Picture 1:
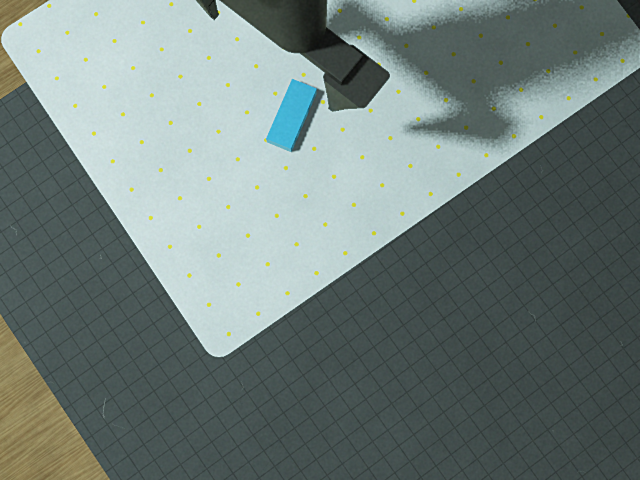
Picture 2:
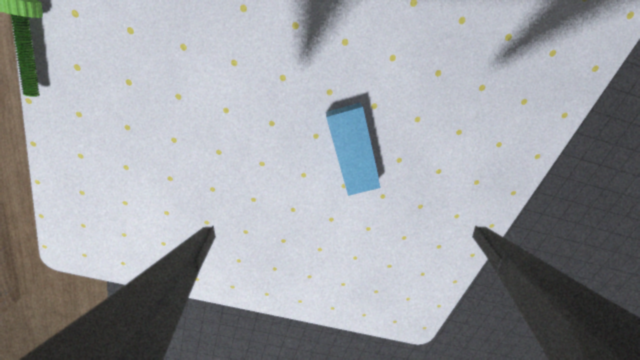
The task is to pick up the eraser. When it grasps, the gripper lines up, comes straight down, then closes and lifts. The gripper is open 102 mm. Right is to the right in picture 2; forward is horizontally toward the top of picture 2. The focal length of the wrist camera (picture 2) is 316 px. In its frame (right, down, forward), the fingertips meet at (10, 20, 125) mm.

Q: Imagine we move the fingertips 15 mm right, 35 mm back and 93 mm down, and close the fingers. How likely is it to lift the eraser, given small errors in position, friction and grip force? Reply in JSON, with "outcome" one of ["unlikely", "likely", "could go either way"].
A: {"outcome": "unlikely"}

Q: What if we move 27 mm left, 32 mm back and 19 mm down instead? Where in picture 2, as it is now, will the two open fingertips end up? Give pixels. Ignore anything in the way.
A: (182, 261) and (388, 261)

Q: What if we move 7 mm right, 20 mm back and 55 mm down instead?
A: (261, 203) and (437, 203)

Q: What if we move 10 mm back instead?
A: (218, 252) and (467, 251)

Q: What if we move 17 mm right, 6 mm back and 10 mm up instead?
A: (256, 261) and (527, 260)
